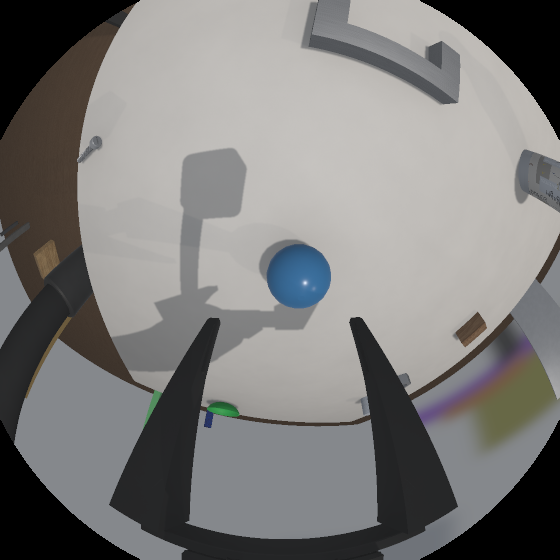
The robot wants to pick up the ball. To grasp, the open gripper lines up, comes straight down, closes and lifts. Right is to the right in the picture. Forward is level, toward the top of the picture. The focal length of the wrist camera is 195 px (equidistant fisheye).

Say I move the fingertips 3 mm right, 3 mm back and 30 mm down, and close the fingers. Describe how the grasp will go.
A finger catches its edge, and pushes it aside.
